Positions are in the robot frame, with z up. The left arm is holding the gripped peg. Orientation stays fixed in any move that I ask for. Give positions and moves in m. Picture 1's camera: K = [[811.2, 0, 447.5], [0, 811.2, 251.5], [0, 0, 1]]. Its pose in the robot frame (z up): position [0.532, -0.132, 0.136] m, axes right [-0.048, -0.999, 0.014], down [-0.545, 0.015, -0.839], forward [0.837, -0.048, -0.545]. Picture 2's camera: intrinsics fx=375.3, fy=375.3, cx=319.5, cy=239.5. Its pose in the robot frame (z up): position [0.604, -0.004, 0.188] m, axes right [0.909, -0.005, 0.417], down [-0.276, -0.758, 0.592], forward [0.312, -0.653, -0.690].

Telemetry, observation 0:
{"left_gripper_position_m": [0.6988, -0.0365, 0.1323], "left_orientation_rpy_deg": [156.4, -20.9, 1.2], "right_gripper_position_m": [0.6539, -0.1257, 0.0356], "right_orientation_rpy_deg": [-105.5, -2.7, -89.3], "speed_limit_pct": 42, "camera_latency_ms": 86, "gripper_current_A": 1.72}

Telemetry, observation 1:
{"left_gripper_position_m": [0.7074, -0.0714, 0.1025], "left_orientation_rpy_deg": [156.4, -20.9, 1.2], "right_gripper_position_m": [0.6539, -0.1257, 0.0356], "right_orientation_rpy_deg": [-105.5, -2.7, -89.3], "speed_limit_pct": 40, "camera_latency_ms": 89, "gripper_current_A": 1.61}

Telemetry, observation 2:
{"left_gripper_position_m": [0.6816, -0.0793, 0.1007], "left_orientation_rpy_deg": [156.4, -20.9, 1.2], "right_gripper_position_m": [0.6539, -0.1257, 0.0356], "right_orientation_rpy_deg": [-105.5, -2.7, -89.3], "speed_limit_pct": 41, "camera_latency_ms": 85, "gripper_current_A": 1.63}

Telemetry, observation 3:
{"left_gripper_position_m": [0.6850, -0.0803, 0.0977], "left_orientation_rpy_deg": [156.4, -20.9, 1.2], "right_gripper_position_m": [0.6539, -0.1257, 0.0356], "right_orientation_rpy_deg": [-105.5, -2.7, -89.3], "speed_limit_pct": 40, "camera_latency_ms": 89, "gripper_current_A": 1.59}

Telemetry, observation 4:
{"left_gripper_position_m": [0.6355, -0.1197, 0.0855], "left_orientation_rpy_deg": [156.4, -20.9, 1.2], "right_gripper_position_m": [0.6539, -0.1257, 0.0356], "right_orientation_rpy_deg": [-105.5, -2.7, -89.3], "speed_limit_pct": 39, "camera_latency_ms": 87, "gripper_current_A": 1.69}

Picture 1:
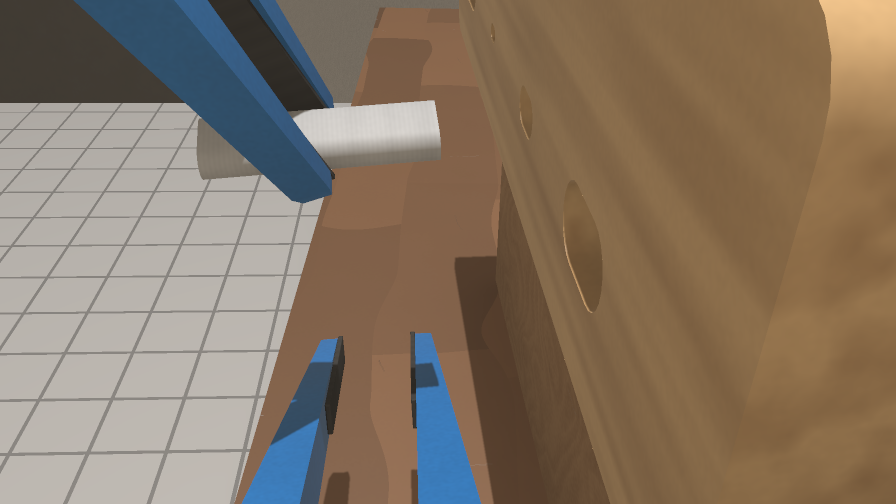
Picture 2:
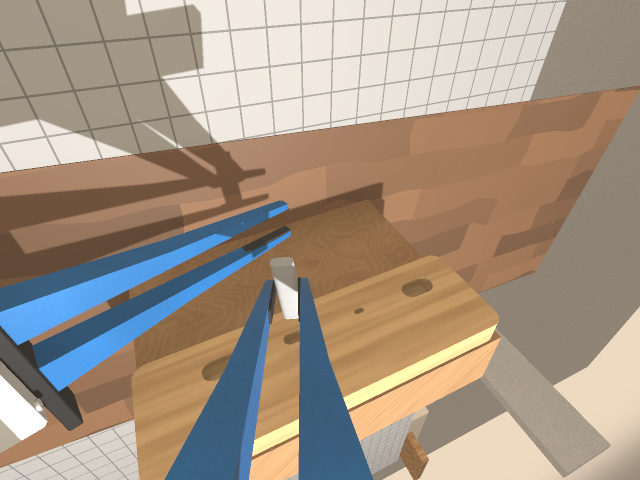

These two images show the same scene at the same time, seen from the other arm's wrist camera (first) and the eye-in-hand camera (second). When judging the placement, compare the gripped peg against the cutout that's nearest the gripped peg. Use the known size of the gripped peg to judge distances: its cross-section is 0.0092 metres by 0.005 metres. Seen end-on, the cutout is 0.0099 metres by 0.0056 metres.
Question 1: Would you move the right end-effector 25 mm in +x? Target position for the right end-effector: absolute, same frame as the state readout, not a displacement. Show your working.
Now at [0.6539, -0.1257, 0.0356]
Move by [0.0250, 0.0000, 0.0000]
x: 0.6539 + 0.0250 = 0.6789
y: -0.1257 + 0.0000 = -0.1257
z: 0.0356 + 0.0000 = 0.0356
So: [0.6789, -0.1257, 0.0356]

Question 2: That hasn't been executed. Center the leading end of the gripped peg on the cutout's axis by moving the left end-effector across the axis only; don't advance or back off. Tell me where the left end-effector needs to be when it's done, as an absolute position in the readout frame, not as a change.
[0.6334, -0.1198, 0.0888]
